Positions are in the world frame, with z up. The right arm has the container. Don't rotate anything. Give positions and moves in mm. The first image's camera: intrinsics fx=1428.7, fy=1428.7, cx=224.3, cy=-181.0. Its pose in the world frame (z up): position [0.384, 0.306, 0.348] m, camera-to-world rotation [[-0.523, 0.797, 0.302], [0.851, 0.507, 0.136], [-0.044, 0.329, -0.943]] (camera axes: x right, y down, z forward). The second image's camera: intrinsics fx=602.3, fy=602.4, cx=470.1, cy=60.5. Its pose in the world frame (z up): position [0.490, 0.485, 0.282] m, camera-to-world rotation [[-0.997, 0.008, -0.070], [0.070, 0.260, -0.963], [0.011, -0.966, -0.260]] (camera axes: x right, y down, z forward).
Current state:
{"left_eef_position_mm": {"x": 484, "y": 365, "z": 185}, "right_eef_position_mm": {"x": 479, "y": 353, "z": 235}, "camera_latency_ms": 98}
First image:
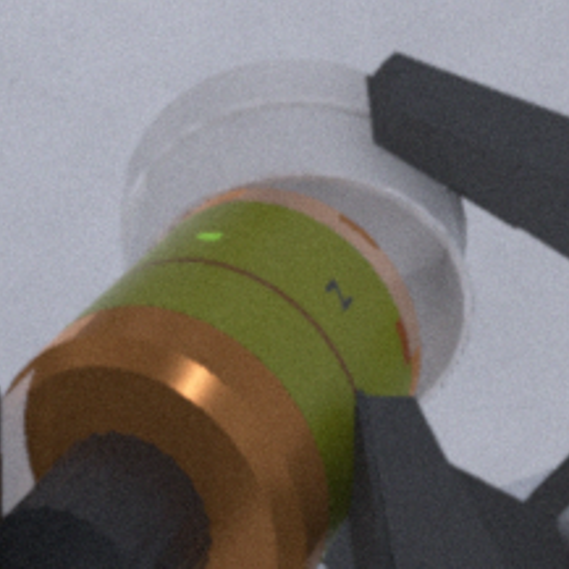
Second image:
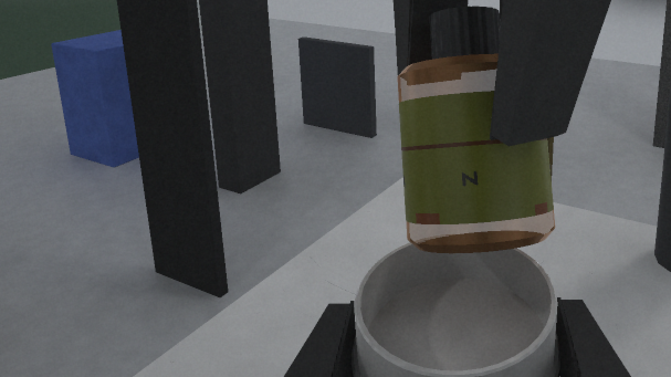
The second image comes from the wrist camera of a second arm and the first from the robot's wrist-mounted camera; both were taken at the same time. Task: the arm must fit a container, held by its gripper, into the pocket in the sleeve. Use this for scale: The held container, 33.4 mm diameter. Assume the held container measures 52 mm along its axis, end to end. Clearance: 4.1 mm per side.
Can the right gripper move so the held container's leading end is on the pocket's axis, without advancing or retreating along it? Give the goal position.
{"x": 485, "y": 359, "z": 234}
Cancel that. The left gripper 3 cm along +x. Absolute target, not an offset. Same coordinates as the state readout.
{"x": 514, "y": 365, "z": 185}
